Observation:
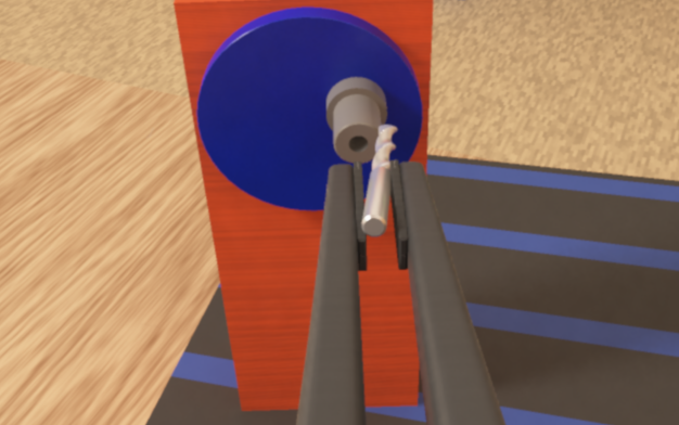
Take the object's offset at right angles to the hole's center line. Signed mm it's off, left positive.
-8.1 mm
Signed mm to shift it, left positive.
8.1 mm
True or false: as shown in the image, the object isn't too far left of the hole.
True
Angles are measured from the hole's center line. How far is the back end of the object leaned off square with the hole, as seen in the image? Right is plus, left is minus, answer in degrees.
-6°
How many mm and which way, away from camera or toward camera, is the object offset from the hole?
5.0 mm toward the camera.
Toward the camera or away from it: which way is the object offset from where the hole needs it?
Toward
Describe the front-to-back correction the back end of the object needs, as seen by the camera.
Leaning away from the camera
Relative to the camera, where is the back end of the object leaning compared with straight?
Toward the camera
